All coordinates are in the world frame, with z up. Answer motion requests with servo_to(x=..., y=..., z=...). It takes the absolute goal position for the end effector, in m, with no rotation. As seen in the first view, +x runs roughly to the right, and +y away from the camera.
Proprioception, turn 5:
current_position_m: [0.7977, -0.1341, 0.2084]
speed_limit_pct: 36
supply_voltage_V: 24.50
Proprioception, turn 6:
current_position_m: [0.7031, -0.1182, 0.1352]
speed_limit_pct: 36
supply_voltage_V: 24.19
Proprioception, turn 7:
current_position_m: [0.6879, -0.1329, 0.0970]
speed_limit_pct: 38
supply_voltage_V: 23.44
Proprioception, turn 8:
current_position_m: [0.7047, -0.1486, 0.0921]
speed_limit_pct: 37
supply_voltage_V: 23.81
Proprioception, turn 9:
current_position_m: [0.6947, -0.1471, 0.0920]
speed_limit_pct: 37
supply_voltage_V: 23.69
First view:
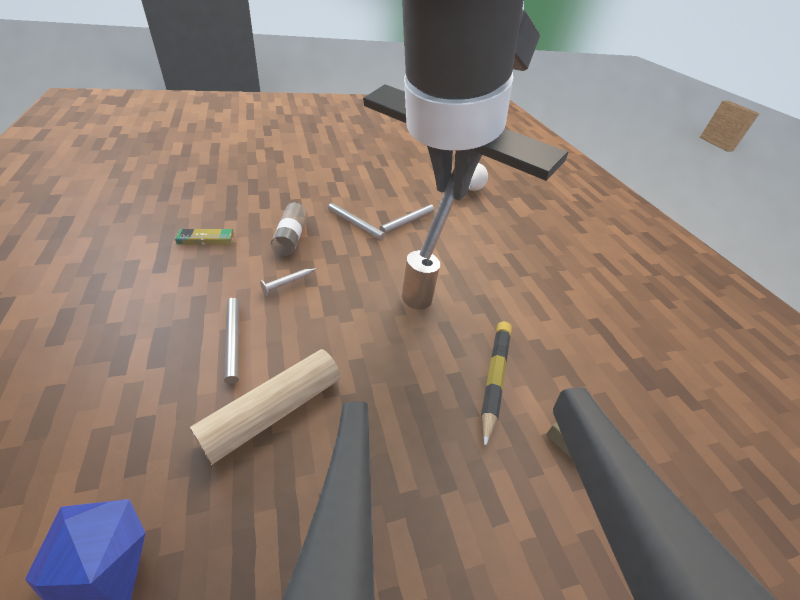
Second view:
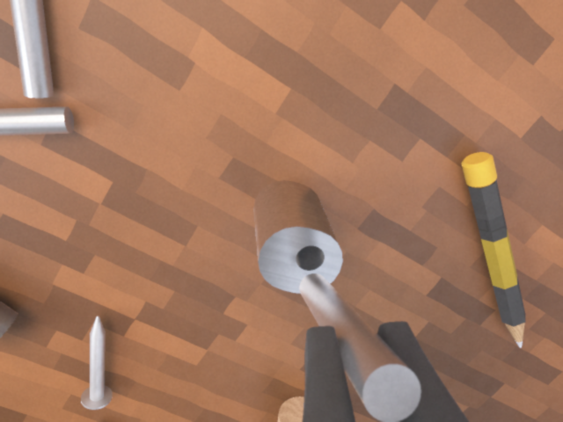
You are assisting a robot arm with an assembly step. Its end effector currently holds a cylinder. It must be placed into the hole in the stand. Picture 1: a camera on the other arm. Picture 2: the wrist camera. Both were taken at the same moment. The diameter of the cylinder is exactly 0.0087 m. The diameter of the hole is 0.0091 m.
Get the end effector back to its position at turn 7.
servo_to(x=0.6879, y=-0.1329, z=0.0970)
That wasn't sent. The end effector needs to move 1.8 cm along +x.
servo_to(x=0.7127, y=-0.1471, z=0.0920)
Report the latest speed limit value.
37%
